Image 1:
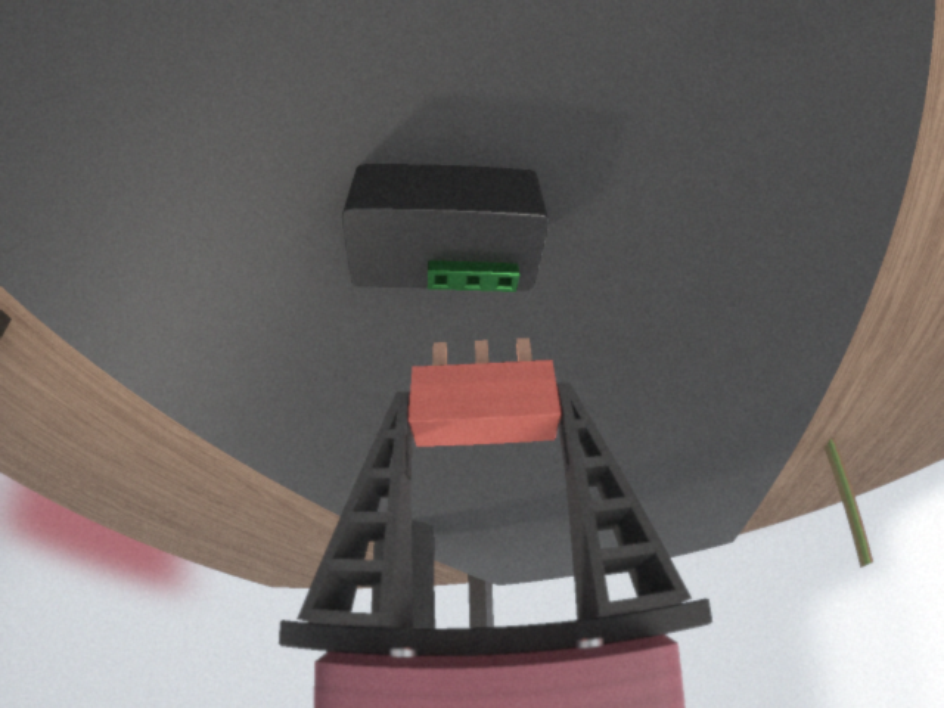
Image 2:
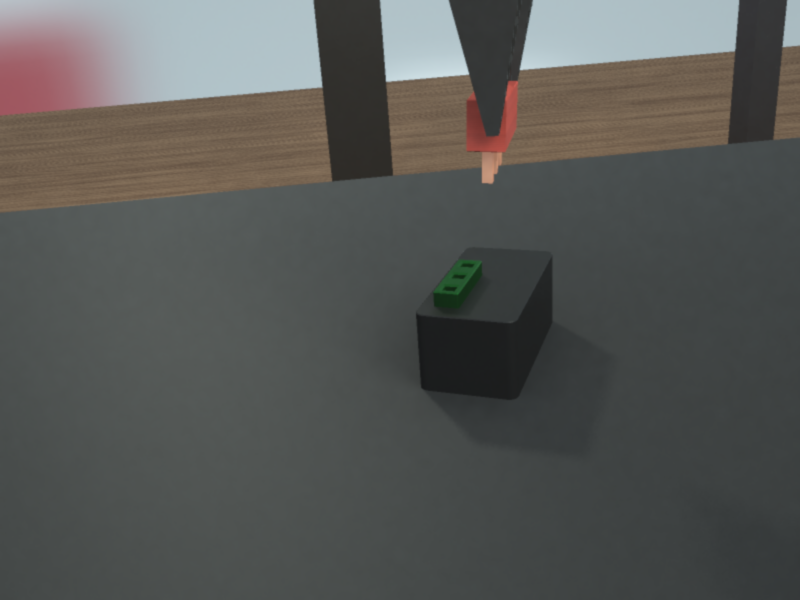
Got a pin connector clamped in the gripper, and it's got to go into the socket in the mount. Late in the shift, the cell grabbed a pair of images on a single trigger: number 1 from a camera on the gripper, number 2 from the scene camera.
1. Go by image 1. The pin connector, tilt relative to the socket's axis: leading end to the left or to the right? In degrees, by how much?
1° right
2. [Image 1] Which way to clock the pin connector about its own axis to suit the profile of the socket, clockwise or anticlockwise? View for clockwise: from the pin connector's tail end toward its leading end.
clockwise
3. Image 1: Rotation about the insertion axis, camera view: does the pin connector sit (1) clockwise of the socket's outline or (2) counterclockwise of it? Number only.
2
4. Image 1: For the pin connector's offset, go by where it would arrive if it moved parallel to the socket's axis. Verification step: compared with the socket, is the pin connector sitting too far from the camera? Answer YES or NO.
NO
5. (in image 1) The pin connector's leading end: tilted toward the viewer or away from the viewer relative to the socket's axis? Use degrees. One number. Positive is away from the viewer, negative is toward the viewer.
3
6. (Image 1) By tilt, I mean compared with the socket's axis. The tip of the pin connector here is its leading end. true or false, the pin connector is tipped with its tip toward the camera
false
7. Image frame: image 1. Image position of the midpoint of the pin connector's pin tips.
(481, 344)
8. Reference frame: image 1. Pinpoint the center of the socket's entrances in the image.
(473, 282)
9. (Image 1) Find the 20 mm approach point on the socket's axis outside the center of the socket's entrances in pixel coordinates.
(475, 323)
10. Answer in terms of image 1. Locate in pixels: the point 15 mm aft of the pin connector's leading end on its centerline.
(483, 386)
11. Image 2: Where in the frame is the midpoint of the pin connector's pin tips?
(492, 172)
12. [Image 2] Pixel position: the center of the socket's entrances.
(458, 275)
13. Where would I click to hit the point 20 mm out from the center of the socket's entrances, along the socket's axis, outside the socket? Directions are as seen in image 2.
(456, 225)
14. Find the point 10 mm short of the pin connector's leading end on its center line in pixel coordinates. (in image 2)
(492, 144)
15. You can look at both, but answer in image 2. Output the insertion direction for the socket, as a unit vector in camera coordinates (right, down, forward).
[0.07, 0.92, 0.39]
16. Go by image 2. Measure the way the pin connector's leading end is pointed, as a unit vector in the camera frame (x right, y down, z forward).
[0.02, 0.92, 0.40]
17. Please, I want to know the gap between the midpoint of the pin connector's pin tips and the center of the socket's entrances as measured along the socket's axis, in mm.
40.4
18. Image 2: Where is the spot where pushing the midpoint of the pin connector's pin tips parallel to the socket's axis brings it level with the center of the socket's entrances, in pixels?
(495, 277)
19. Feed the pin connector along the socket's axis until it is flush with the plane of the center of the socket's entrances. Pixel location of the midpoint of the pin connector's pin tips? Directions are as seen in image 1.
(476, 252)
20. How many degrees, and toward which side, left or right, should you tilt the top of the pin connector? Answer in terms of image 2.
3 degrees, left
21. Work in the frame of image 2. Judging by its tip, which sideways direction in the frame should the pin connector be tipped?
Right
